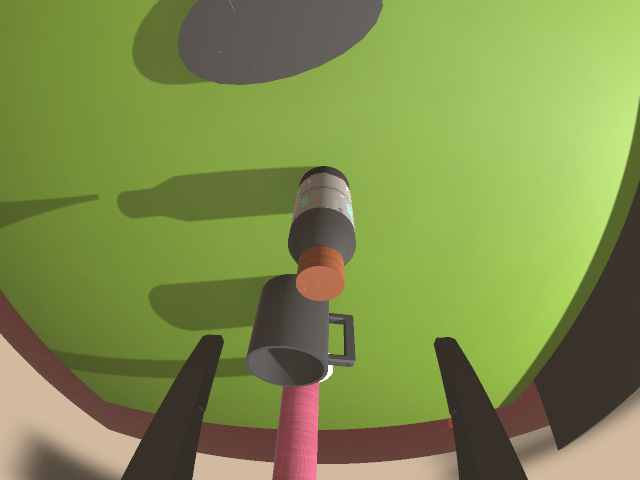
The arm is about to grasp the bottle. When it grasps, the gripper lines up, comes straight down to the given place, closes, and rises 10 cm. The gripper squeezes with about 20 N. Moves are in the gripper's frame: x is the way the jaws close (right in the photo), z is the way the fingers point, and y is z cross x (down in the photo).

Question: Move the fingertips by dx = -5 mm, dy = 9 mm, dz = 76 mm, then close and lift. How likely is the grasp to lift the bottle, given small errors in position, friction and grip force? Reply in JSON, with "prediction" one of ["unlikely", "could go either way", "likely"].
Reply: {"prediction": "could go either way"}

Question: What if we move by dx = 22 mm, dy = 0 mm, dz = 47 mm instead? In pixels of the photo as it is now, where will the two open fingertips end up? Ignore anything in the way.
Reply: (285, 268) and (451, 268)

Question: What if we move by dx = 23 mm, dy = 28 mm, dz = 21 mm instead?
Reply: (285, 339) and (451, 336)

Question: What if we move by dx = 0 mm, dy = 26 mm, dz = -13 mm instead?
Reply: (230, 390) and (425, 393)

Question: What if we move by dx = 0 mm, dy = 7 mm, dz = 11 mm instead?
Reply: (232, 329) and (426, 331)

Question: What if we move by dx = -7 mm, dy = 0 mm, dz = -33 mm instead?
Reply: (187, 402) and (432, 411)

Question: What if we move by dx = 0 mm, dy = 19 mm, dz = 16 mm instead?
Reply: (239, 335) and (418, 336)

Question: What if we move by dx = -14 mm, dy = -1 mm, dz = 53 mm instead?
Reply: (222, 259) and (387, 261)
